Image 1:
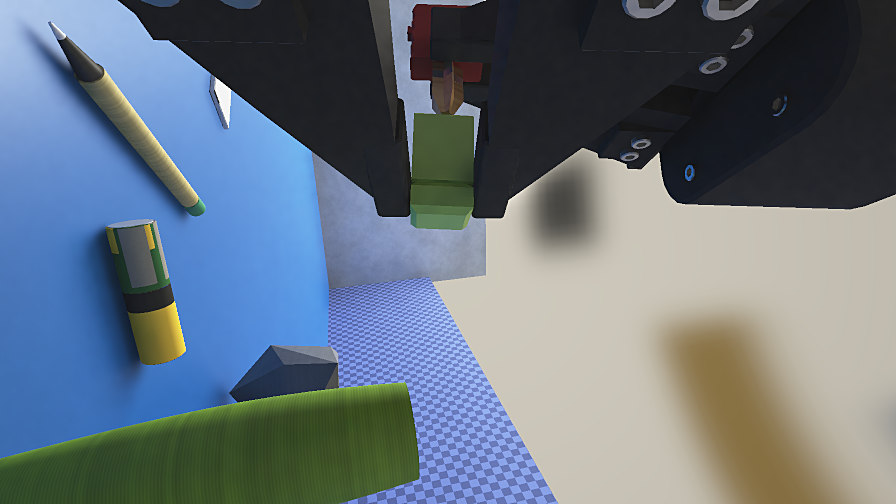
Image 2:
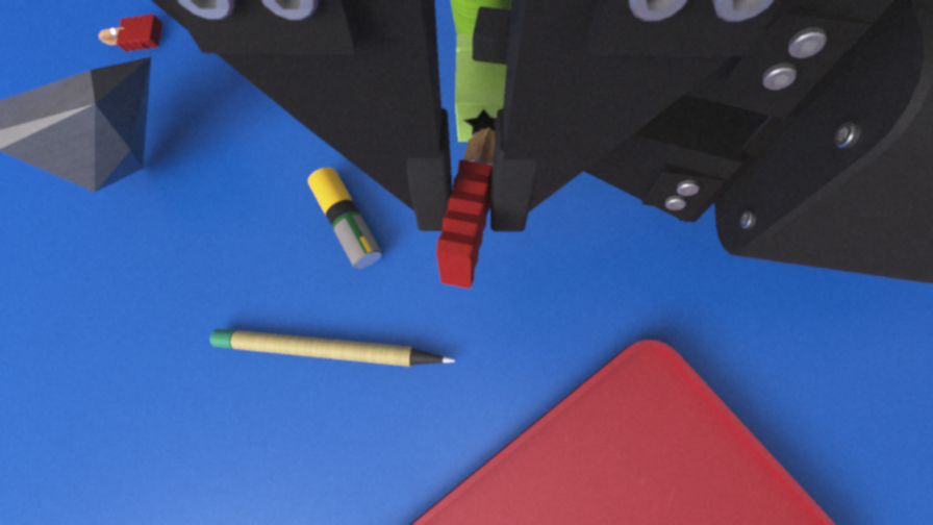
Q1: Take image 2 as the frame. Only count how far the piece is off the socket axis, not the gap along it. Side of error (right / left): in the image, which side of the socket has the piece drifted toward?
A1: Right

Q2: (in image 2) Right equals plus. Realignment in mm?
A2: -1.2 mm

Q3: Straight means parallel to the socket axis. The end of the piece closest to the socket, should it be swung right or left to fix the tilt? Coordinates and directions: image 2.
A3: It should be swung left.

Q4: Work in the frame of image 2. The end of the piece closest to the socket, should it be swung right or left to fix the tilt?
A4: It should be swung left.

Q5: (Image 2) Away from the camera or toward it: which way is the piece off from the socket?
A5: toward

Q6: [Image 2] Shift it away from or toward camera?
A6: Away

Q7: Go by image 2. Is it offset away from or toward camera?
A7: Toward
